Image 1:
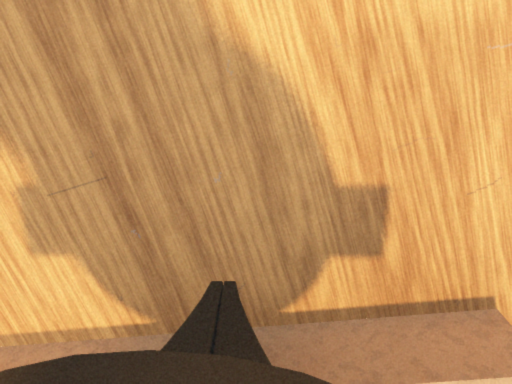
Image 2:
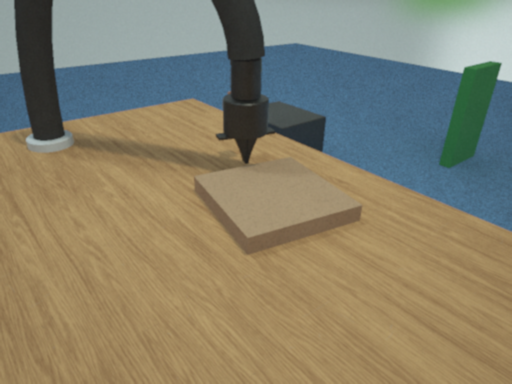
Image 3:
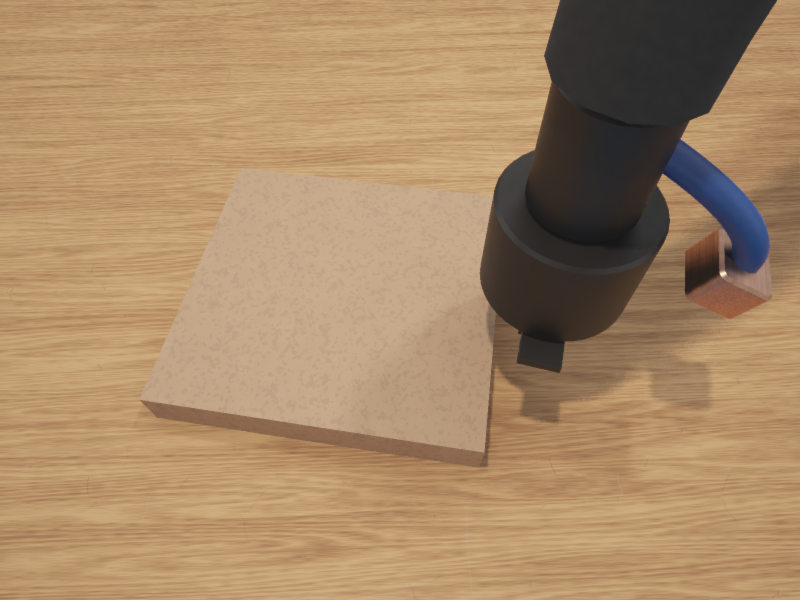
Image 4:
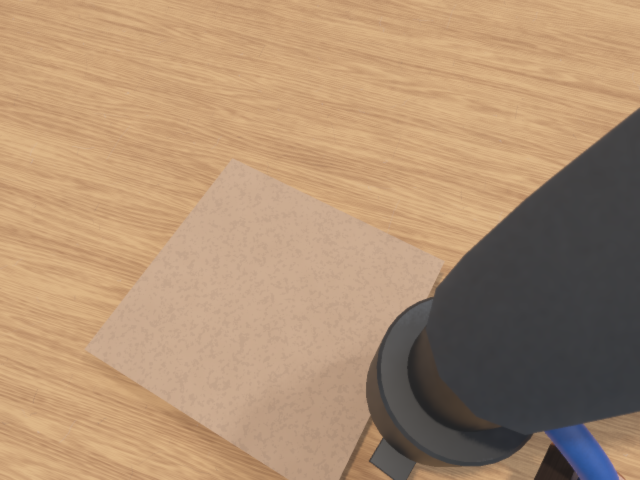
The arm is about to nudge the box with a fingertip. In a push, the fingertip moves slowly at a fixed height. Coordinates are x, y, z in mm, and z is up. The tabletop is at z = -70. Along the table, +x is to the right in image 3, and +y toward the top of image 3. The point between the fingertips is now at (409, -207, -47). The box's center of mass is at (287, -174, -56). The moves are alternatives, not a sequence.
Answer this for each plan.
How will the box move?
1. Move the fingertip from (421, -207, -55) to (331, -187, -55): It slides along with almost no turn.
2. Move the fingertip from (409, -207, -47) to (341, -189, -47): It slides along with almost no turn.
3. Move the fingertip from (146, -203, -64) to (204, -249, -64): It slides, and turns counterclockwise by about 15° (seen from above).
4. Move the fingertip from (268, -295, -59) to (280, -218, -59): It slides along with almost no turn.
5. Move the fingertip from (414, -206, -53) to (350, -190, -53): It slides along with almost no turn.
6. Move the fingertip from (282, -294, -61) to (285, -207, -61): It slides along with almost no turn.
